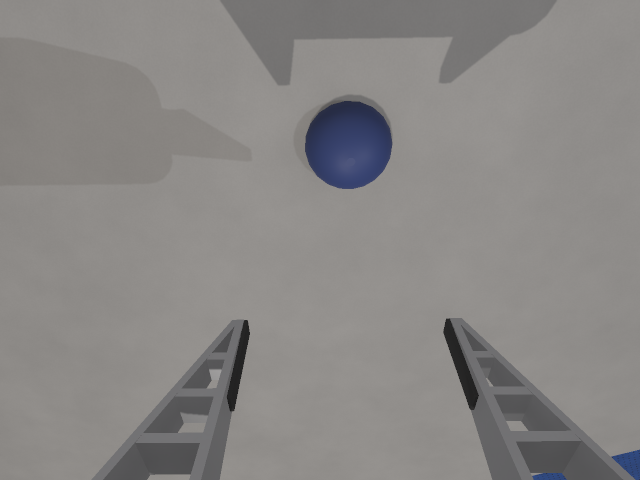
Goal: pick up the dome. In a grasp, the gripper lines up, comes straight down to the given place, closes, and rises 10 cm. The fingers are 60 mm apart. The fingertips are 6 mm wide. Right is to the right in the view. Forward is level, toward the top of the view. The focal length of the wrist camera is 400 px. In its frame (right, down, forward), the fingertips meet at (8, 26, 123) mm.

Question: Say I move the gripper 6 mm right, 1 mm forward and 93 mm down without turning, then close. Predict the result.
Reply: A finger catches its edge, and pushes it aside.

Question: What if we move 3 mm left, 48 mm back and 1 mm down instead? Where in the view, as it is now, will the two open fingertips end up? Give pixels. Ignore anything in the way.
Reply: (253, 416) and (412, 415)

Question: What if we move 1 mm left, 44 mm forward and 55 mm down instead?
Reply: (258, 129) and (424, 127)
